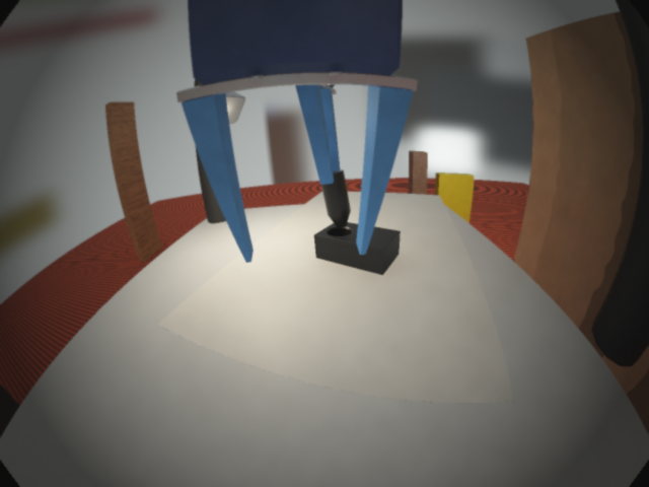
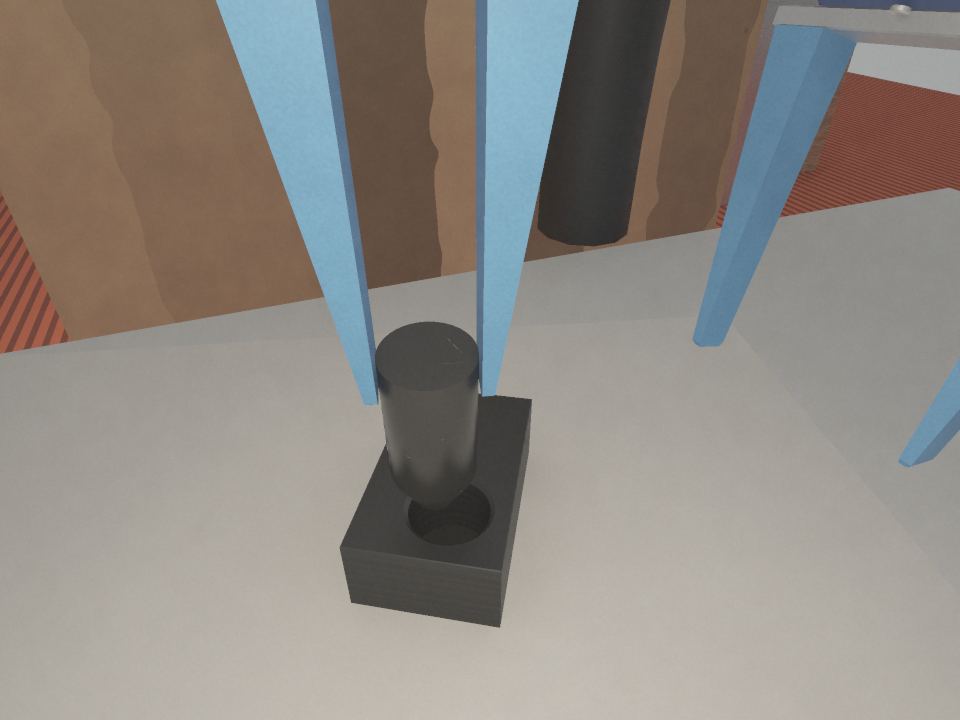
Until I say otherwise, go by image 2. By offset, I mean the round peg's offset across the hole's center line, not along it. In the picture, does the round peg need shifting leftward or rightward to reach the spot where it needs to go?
It needs shifting rightward.

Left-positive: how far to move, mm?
-4.5 mm

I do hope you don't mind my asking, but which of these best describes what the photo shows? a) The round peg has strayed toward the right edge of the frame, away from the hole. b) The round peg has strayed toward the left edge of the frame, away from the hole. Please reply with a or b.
b

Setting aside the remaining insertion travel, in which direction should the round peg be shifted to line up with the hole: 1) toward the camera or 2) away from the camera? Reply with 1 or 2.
1

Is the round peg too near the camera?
No

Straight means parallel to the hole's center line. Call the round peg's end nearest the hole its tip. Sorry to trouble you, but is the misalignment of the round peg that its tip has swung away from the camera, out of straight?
Yes

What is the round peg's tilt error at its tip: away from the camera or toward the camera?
The tip is off by 7° away from the camera.
